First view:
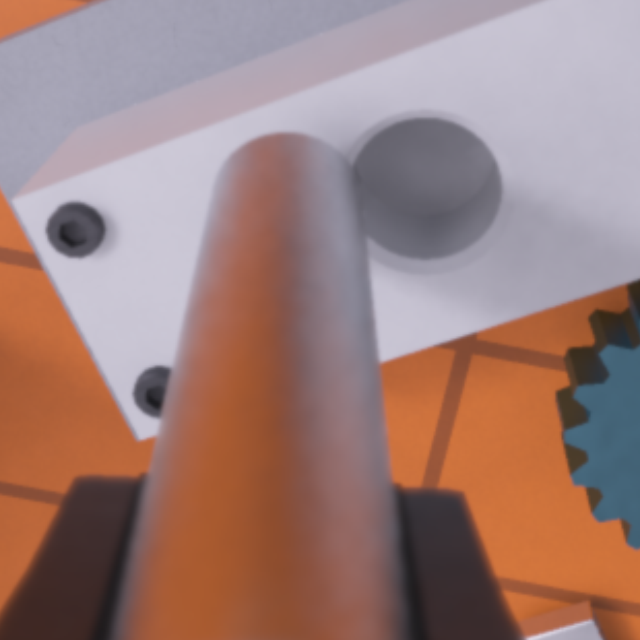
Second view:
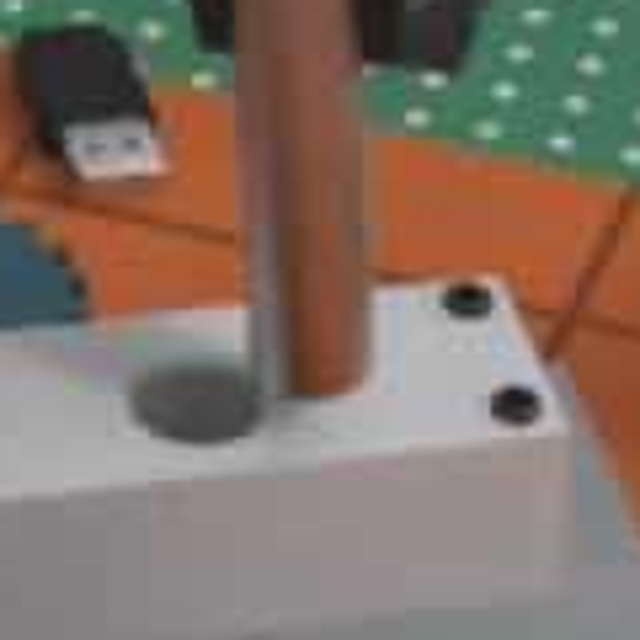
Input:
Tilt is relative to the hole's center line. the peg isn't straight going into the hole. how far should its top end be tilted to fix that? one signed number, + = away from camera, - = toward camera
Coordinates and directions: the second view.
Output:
-2°

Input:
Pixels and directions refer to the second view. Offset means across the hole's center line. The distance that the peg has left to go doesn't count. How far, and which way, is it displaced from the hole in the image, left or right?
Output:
13.6 mm right

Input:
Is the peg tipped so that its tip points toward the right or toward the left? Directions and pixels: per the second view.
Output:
Its tip points toward the right.

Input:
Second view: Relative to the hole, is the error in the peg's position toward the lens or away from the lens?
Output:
Toward the lens

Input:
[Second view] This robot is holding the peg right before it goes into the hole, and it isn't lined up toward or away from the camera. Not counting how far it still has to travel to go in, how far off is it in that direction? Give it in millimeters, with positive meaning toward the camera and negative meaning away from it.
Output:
+4.1 mm

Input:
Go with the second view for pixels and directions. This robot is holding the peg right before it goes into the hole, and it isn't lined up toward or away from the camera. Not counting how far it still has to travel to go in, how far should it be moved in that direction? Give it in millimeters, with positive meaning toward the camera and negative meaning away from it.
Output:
-4.1 mm
